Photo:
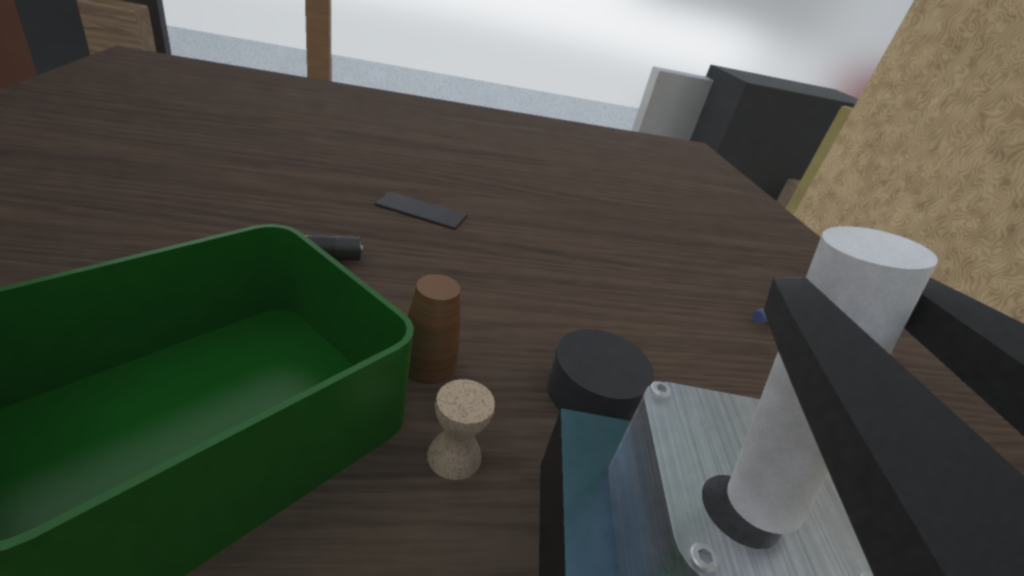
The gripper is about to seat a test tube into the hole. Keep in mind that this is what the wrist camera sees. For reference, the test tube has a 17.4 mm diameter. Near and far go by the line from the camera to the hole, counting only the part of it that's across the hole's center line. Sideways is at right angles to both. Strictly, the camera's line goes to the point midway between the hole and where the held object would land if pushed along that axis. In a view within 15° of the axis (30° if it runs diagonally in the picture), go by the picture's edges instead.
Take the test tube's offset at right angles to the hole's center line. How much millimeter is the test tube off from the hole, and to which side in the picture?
3.0 mm to the right
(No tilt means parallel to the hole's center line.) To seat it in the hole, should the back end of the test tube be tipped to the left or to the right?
right
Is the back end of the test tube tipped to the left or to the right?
left
